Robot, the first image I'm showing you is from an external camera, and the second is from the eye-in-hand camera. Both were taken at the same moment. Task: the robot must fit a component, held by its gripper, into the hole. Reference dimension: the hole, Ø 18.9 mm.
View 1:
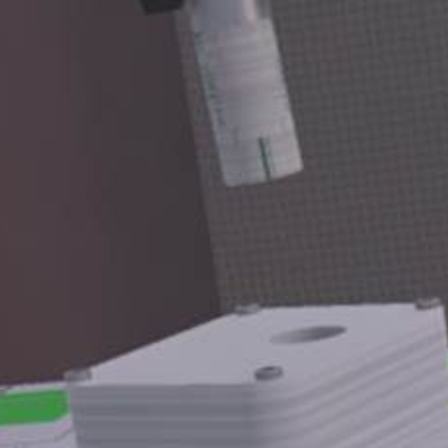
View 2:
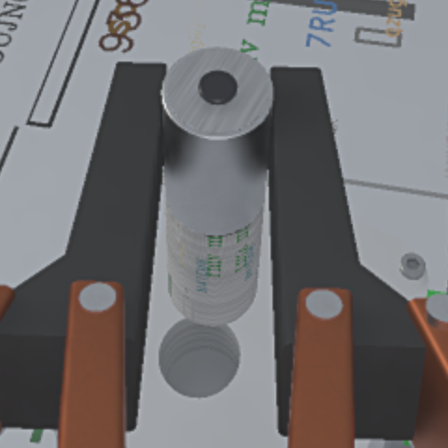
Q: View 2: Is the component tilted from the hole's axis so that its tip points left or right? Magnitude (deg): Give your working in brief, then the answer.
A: Tip at (212, 282)
50 mm back along its center line: (216, 142)
If it were straight, that would be at (199, 142)
The difference has a component of 16.7 px right
At about 5.8 px/mm, that's 16.7 / 5.8 = 2.9 mm
Its top leans asin(2.9 / 50) = 3° that way, so its tip points left
Answer: Left, 3°
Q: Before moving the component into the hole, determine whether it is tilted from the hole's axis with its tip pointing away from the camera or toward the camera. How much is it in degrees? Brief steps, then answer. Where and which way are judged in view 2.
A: If it were straight, the component would be seen about 27° from end-on
It's seen about 27° from end-on
Its top leans 27 - 27 = 0°
Answer: 0°
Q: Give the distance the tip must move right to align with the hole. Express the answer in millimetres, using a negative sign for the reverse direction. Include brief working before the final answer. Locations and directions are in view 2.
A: Tip at (212, 282), hole at (199, 355)
Gap along the axis ≈ 37.6 mm
Pushed straight in, it lands at (220, 362)
Its miss has a component of 19.8 px right
Scale that way ≈ 4.37 px/mm
Offset = 19.8 / 4.37 = 4.5 mm
Answer: -4.5
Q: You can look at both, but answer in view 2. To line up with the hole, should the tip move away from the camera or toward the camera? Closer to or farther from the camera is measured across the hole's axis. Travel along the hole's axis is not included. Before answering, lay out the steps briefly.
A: View 2: tip at (212, 282), hole at (199, 355)
View 1: tip at (264, 177), hole at (307, 334)
Let g be the gap along the axis, d the offset away from view 2's camera, and s the offset to the right in view 2
s ≈ 4.5 mm
In view 2 it looks 12.9 mm out along the axis: 0.4 g + 0.92 d - 0.02 s = 12.9
In view 1 it looks 37.4 mm out along the axis: 0.98 g - 0.18 d = 37.4
Solving: g = 37.7 mm, d = -2.3 mm
Answer: Away
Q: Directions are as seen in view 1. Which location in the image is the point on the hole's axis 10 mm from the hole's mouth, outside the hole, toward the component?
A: (301, 293)
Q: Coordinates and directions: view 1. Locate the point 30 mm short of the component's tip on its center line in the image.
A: (237, 48)
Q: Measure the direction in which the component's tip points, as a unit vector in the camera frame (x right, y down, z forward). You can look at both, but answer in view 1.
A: [0.20, 0.95, 0.26]
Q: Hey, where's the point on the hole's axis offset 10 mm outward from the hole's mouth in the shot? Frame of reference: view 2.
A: (197, 335)
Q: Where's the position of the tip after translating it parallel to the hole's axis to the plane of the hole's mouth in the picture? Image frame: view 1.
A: (288, 335)
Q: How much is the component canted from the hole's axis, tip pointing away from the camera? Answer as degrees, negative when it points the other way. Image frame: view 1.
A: -1
